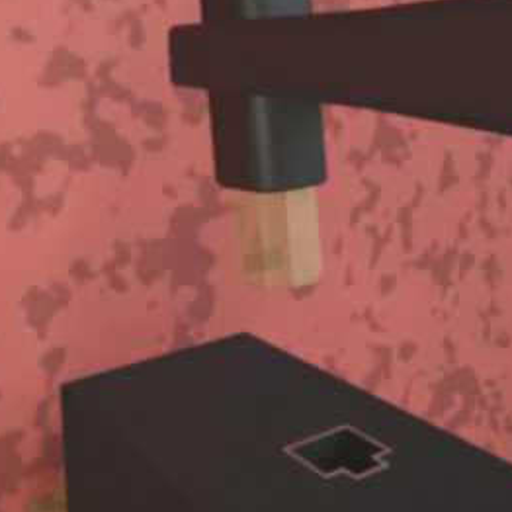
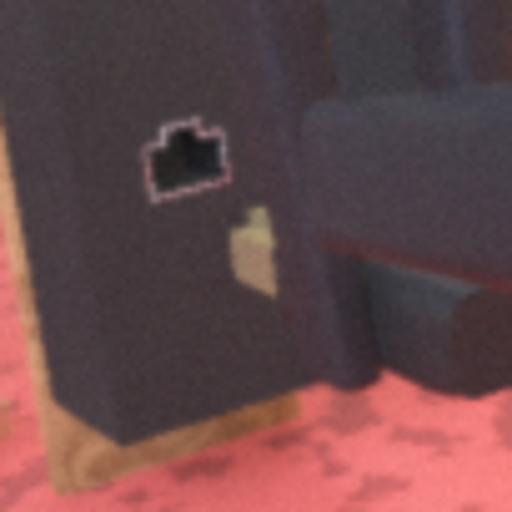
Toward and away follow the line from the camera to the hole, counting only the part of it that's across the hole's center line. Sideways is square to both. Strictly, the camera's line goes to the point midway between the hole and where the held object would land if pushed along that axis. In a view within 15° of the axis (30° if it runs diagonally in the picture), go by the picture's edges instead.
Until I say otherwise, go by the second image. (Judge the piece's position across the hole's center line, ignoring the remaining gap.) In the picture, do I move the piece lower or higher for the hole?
Move it higher in the picture.

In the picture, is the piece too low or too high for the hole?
It's too low in the picture.

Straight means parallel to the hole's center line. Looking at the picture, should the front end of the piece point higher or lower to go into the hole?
lower

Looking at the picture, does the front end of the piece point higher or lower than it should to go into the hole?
higher

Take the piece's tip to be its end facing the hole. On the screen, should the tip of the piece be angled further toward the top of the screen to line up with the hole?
No

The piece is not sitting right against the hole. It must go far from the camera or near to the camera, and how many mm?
Near to the camera, by 5 mm.

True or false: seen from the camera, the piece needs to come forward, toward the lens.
True
